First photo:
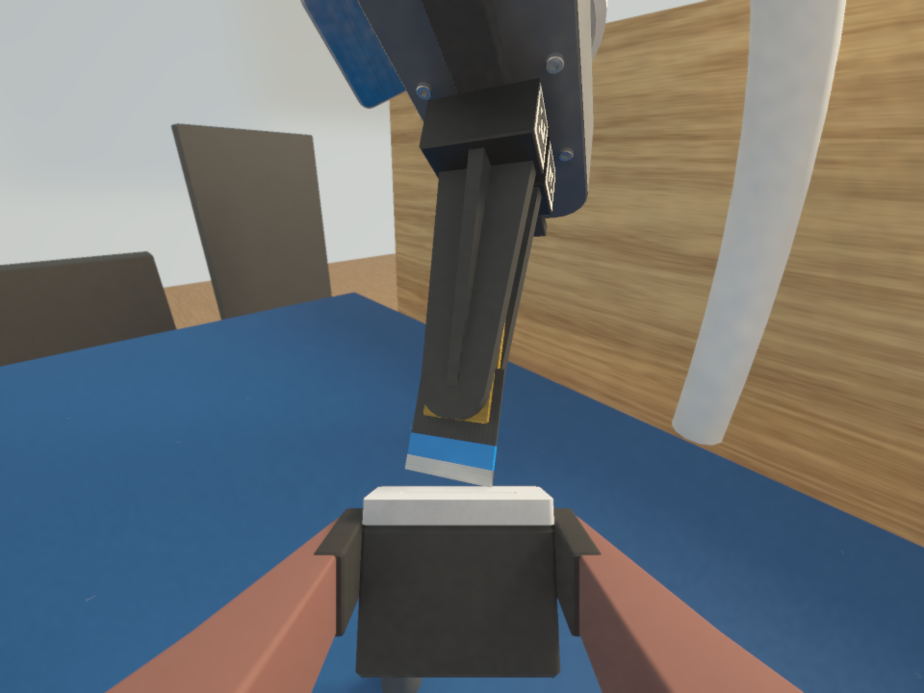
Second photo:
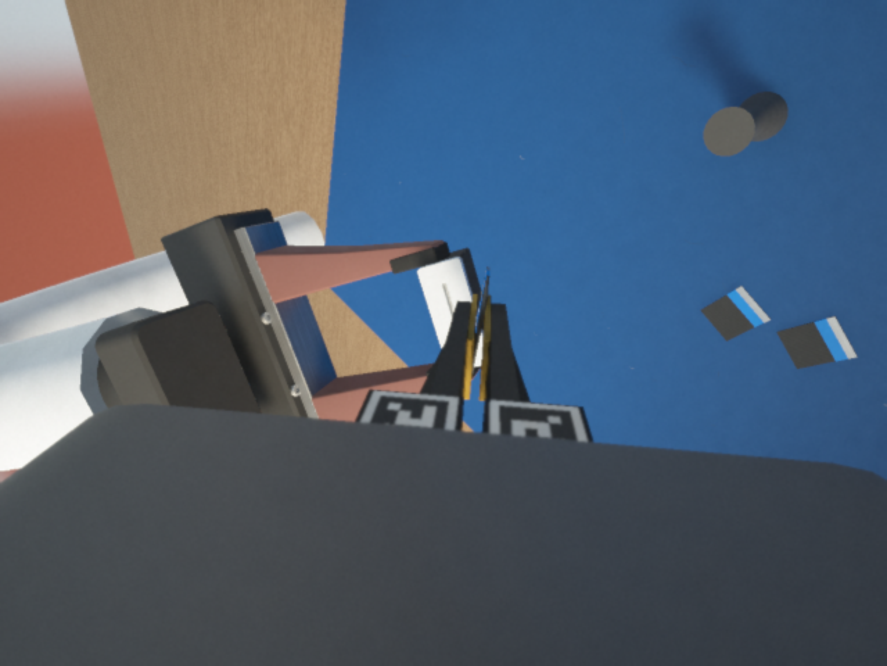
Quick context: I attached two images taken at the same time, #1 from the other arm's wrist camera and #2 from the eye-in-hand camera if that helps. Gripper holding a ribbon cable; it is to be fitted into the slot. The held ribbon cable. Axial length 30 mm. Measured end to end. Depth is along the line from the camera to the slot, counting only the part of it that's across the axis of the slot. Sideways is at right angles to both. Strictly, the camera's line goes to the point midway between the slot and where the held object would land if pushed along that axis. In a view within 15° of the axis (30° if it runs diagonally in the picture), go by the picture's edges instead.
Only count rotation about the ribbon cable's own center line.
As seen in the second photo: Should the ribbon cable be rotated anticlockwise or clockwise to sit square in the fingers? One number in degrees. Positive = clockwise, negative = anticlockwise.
-7
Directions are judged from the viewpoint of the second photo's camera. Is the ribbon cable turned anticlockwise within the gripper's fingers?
No
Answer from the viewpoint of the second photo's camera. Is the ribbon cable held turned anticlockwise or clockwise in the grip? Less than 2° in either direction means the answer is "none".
Clockwise
